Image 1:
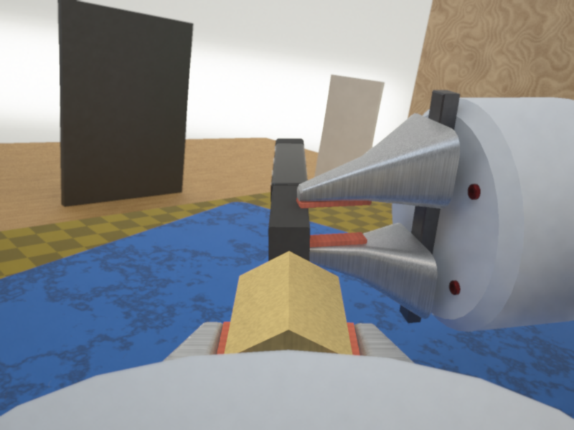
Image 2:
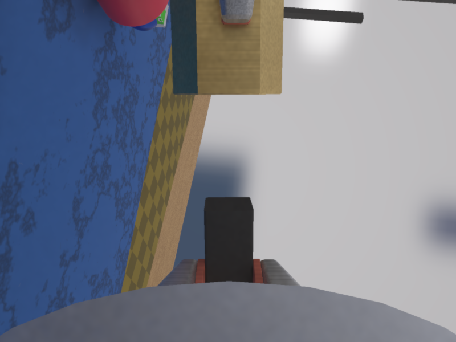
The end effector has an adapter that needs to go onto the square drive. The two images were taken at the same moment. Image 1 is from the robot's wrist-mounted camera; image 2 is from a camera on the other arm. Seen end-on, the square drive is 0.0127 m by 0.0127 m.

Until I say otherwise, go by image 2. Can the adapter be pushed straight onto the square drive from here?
Yes. It's lined up and straight, so push it straight on.
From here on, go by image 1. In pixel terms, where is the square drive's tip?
(289, 245)
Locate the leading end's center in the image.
(288, 299)
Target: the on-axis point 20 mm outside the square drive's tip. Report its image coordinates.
(288, 280)
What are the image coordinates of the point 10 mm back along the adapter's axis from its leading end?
(288, 324)
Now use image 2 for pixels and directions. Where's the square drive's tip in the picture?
(228, 203)
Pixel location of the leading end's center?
(227, 94)
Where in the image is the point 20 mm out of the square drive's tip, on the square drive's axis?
(227, 129)
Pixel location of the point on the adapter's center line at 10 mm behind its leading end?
(227, 53)
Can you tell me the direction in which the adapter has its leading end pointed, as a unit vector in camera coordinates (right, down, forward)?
[0.00, 0.98, 0.20]
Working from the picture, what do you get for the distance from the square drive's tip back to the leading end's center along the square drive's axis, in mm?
28.8
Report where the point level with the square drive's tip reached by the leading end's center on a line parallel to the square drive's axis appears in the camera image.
(228, 203)
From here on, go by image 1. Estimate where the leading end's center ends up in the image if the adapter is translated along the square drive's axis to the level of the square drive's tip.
(289, 245)
